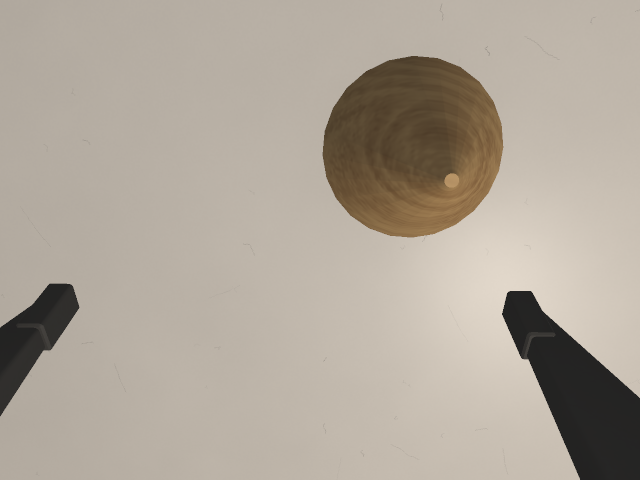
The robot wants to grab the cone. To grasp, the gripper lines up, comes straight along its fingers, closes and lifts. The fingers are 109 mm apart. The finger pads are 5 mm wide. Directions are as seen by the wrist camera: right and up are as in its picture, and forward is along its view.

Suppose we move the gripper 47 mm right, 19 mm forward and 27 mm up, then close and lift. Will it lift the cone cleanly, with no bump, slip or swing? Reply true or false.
false

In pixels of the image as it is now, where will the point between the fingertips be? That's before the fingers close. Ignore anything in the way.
[452, 198]

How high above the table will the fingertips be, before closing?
26 mm
